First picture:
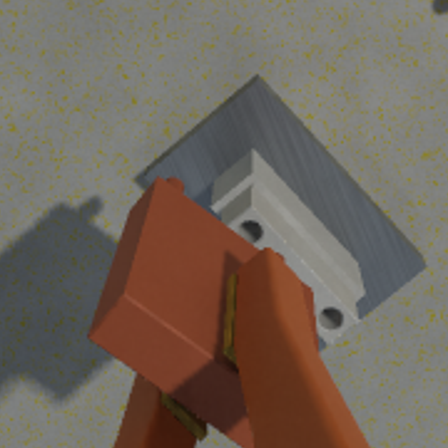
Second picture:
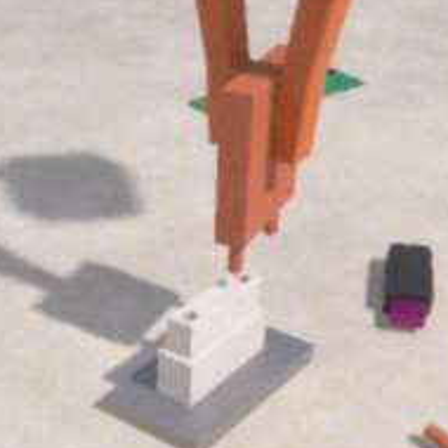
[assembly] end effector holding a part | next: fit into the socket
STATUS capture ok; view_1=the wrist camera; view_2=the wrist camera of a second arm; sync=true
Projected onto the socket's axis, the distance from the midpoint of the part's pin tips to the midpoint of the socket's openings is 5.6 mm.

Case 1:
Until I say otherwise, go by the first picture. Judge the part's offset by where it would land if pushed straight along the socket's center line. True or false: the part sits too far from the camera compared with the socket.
False
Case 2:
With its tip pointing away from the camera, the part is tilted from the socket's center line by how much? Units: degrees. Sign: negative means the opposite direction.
-0.9
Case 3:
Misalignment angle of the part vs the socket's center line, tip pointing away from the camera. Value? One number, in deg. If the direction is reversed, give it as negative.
-0.9
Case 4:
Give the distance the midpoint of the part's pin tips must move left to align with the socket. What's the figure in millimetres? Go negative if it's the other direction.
-14.9
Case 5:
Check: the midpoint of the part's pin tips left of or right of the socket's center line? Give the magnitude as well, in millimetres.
Left, 14.9 mm
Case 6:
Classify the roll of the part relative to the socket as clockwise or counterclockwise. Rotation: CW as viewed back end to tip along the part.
Counterclockwise
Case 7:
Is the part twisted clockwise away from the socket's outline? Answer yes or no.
No
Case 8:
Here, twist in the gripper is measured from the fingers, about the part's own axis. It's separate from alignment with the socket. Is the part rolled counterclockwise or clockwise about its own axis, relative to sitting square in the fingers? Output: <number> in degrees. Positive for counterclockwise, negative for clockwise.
10.7
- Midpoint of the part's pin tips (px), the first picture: (224, 223)
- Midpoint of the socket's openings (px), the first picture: (290, 276)
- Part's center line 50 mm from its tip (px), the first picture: (210, 364)
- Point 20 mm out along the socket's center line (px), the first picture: (294, 325)
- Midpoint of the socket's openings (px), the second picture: (215, 295)
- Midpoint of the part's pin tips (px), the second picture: (253, 251)
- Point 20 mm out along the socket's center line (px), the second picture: (219, 237)
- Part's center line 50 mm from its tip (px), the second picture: (264, 90)
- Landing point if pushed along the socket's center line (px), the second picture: (251, 267)
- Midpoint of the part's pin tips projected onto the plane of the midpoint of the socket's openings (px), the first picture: (225, 212)
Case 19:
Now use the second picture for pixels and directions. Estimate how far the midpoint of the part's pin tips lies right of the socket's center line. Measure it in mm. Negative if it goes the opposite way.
10.7
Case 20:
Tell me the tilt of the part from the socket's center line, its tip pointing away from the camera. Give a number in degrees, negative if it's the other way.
-0.1
